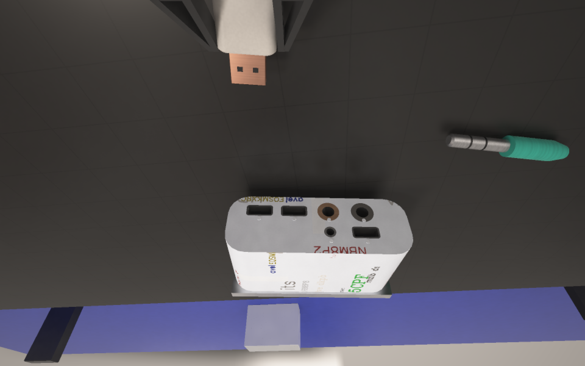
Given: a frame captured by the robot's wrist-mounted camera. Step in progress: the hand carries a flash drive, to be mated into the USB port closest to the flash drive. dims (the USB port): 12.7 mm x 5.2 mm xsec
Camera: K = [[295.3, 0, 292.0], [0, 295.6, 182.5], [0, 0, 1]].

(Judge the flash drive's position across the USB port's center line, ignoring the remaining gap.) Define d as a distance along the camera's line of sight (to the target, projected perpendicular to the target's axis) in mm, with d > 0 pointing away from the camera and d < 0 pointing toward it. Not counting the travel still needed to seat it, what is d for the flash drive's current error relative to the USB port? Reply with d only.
2.9

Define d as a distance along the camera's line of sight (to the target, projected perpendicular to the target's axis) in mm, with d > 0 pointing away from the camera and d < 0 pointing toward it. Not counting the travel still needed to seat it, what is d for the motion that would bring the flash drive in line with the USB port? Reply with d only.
-2.9

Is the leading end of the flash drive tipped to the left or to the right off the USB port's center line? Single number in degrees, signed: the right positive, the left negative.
-2.3
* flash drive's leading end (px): (249, 81)
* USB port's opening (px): (259, 210)
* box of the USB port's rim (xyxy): [247, 206, 271, 214]
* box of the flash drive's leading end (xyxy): [231, 77, 266, 86]
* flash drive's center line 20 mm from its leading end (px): (246, 22)
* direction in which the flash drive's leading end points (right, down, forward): [-0.07, 0.66, 0.75]
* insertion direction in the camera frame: [-0.03, 0.65, 0.76]
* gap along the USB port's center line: 75.1 mm
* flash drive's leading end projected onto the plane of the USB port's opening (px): (259, 206)
